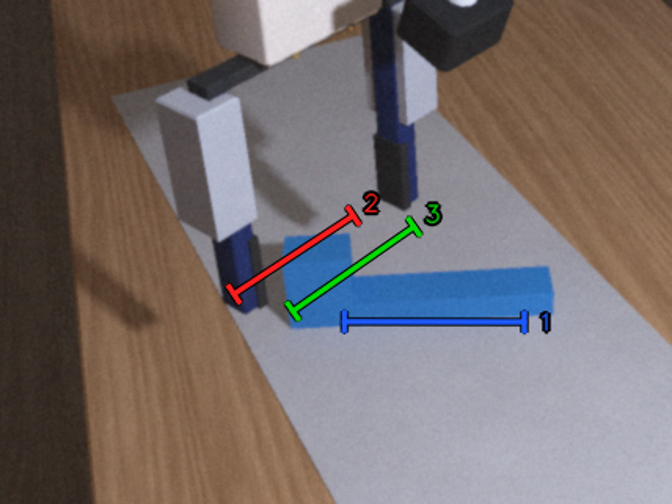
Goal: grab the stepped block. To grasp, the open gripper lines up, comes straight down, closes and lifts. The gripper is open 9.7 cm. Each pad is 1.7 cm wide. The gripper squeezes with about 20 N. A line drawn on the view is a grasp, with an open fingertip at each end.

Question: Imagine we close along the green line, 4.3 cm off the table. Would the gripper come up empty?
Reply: Yes
